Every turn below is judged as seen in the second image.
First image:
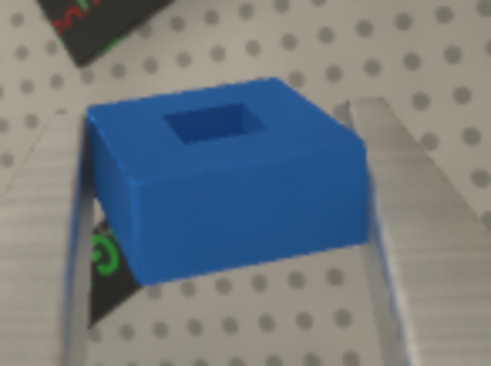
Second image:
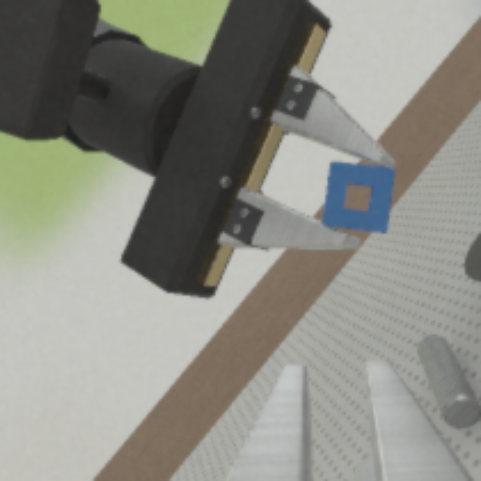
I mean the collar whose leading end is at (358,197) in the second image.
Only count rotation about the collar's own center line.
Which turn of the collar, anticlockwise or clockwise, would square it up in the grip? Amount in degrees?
clockwise, 16.5°
